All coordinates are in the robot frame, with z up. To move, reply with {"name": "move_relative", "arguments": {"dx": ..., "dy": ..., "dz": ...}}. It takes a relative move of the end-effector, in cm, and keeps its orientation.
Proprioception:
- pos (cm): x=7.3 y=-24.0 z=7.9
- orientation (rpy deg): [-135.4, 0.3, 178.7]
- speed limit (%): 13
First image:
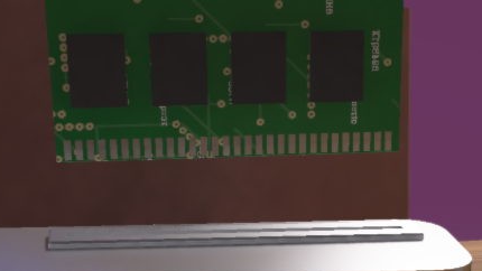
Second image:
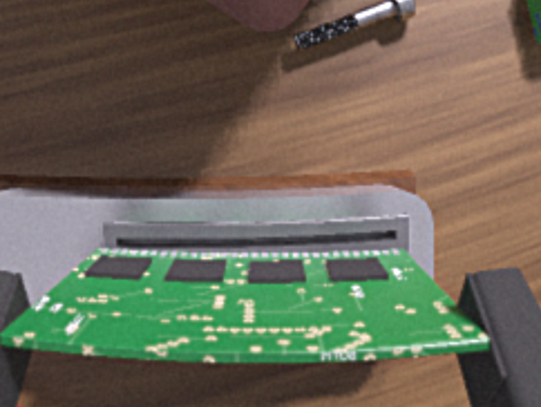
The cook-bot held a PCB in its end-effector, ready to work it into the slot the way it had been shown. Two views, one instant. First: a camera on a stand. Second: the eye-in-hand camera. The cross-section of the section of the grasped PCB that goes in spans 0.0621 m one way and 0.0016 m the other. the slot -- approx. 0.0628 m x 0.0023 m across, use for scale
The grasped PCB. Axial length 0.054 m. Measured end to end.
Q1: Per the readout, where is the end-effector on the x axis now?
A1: 7.3 cm
